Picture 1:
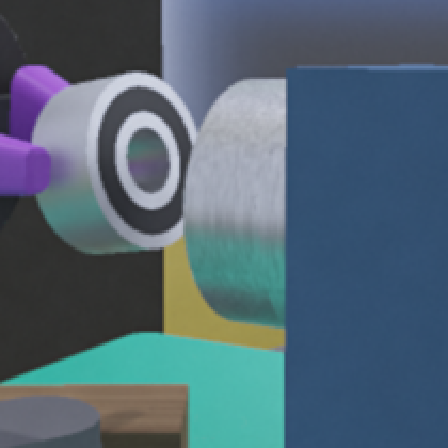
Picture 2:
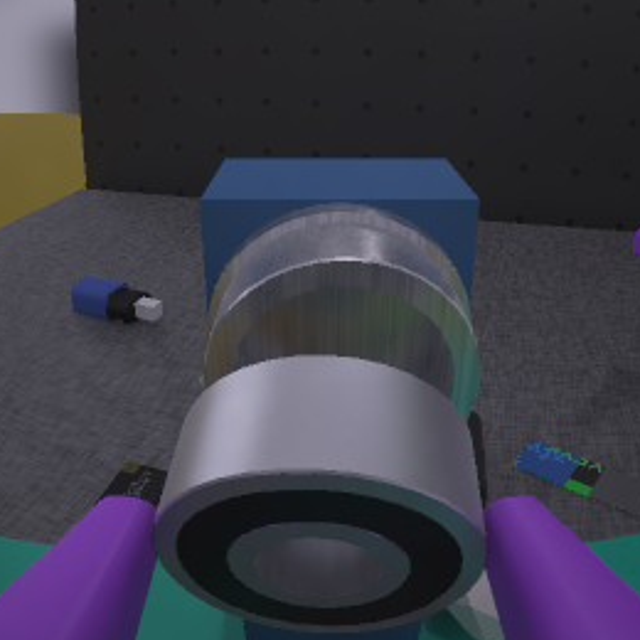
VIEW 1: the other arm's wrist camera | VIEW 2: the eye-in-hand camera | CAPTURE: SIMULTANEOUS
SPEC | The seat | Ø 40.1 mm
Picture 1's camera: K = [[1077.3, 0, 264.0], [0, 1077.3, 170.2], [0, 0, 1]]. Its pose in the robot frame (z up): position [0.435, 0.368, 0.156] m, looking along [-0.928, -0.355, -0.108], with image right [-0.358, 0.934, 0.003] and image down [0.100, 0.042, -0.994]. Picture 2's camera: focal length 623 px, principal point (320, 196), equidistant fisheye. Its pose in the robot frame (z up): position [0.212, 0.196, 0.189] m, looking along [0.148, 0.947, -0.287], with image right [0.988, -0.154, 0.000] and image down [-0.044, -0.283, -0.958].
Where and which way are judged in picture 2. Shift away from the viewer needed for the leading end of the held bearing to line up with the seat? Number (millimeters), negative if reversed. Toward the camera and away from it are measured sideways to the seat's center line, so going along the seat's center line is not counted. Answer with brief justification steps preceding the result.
Picture 2: leading end at (325, 462), seat at (342, 387)
Picture 1: leading end at (148, 160), seat at (250, 200)
Let g be the gap along the axis, d the offset away from picture 2's camera, and s the offset to the right in picture 2
s ≈ -3.0 mm
In picture 2 it looks 10.1 mm out along the axis: 0.56 g + 0.83 d + 0.02 s = 10.1
In picture 1 it looks 23.0 mm out along the axis: 0.86 g - 0.06 d + 0.5 s = 23.0
Solving: g = 28.0 mm, d = -6.7 mm
Answer: 6.7
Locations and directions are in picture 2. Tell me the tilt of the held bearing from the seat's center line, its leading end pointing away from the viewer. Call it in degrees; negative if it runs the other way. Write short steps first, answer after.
If it were straight, the held bearing would be seen about 41° from end-on
It's seen about 51° from end-on
Its rear end leans 51 - 41 = 10° away from the viewer, so its leading end points toward the viewer
Answer: -10
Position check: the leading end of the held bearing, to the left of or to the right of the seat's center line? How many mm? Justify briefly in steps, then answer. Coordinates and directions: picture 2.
Leading end at (325, 462), seat at (342, 387)
Gap along the axis ≈ 27.9 mm
Pushed straight in, it lands at (324, 356)
Its miss has a component of 17.2 px to the left
Scale that way ≈ 5.74 px/mm
Offset = 17.2 / 5.74 = 3.0 mm
Answer: Left, 3.0 mm
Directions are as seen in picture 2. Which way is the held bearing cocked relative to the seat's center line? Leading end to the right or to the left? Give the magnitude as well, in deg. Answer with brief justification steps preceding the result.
Leading end at (325, 462)
10 mm back along its center line: (321, 523)
If it were straight, that would be at (326, 515)
The difference has a component of 5.6 px to the left
At about 8.24 px/mm, that's 5.6 / 8.24 = 0.7 mm
Its rear end leans asin(0.7 / 10) = 4° that way, so its leading end points to the right
Answer: Right, 4°
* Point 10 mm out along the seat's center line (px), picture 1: (209, 197)
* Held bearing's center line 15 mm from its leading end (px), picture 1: (98, 167)
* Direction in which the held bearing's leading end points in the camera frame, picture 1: [0.82, -0.11, -0.56]
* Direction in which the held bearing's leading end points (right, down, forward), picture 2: [0.06, -0.45, 0.89]
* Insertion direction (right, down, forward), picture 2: [0.00, -0.29, 0.96]
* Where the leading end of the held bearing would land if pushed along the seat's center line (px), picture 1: (258, 167)
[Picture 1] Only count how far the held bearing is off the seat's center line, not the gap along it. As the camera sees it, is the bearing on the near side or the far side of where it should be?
the far side
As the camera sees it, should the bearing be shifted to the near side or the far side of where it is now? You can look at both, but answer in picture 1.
the near side
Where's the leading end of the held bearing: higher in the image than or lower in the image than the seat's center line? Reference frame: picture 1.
Higher
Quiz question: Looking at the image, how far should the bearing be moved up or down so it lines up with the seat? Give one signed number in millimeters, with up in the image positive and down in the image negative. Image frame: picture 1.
-7.0 mm
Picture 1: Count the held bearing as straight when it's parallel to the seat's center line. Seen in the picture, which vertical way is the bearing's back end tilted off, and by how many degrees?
Down, 9°
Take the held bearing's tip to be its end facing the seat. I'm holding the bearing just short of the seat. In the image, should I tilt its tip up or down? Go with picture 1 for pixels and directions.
Down
